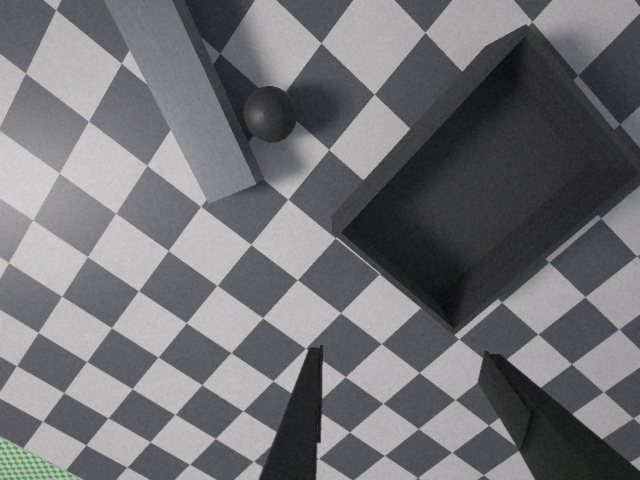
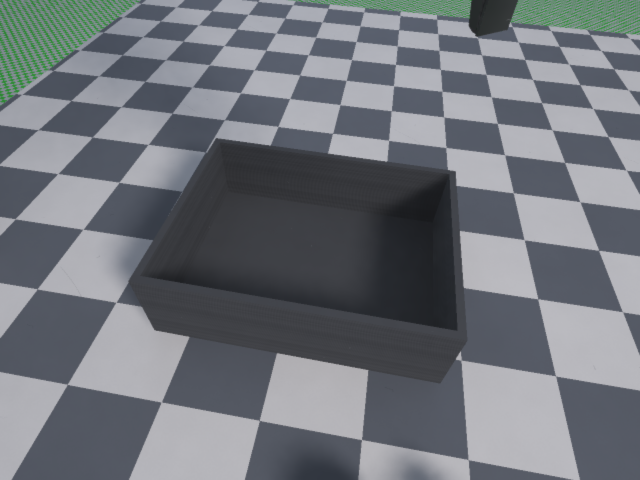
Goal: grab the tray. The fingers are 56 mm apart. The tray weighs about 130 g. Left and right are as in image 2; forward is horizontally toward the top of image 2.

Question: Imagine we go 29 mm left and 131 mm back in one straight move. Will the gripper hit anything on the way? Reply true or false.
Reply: false
